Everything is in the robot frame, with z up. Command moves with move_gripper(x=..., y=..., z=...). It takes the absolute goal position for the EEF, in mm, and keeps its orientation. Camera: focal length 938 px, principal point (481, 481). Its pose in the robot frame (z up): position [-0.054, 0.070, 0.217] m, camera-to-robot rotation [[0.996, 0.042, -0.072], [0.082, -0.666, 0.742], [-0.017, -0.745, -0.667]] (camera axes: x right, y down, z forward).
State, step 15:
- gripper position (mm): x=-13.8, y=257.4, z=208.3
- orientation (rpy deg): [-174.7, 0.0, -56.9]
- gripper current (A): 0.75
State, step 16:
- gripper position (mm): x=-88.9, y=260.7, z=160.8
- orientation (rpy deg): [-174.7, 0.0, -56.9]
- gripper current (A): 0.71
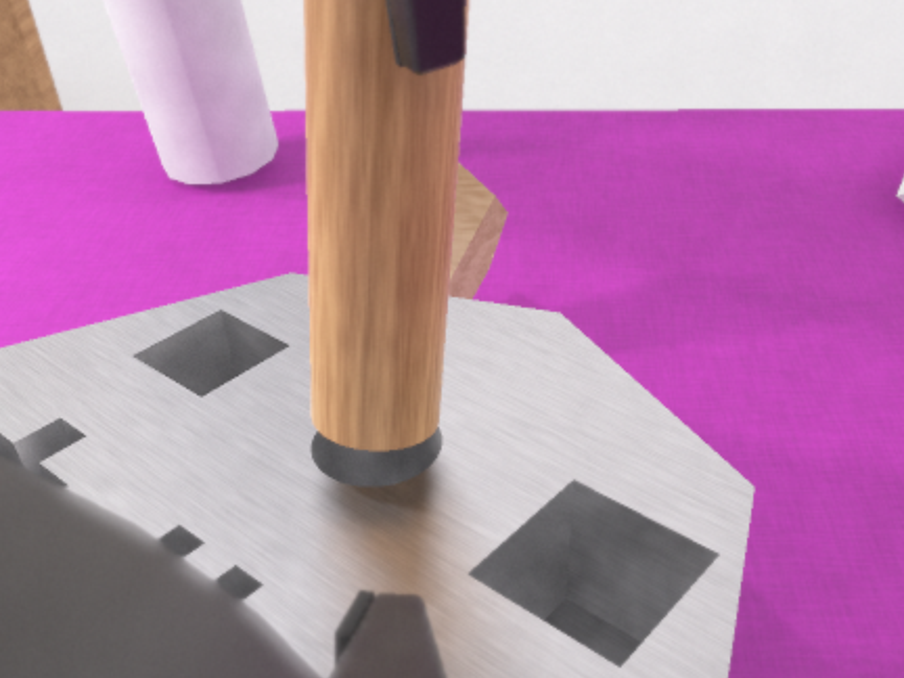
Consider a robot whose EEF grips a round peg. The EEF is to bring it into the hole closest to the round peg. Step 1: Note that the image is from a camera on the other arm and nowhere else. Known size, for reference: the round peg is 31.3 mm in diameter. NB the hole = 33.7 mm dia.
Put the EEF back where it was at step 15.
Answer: move_gripper(x=-13.8, y=257.4, z=208.3)
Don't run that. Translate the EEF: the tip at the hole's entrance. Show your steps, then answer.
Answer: Now at x=-88.9, y=260.7, z=160.8
Move by x=-1.3, y=3.0, z=-11.1
x: -88.9 - 1.3 = -90.2
y: 260.7 + 3.0 = 263.7
z: 160.8 - 11.1 = 149.7
=> move_gripper(x=-90.2, y=263.7, z=149.7)
